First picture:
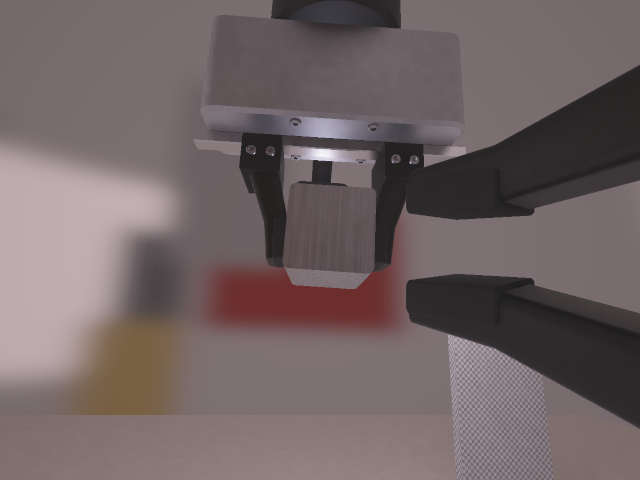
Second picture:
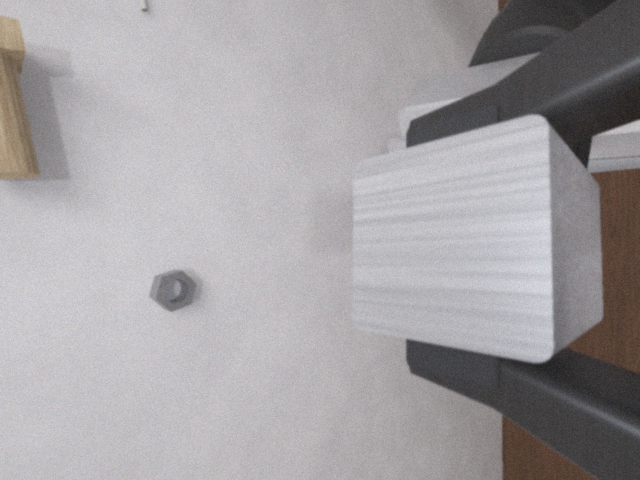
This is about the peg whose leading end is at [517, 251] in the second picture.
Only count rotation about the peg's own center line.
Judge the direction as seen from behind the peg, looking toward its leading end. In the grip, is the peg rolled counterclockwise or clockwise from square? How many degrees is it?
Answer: Counterclockwise, 2°
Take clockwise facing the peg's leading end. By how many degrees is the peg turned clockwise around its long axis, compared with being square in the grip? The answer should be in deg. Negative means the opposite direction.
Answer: 2
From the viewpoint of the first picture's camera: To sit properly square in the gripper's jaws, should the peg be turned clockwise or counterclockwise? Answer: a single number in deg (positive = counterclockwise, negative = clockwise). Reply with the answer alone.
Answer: 2
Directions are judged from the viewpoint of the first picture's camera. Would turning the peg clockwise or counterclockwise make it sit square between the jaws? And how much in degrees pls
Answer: Counterclockwise, 2°
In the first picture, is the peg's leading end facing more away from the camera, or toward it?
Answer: Toward
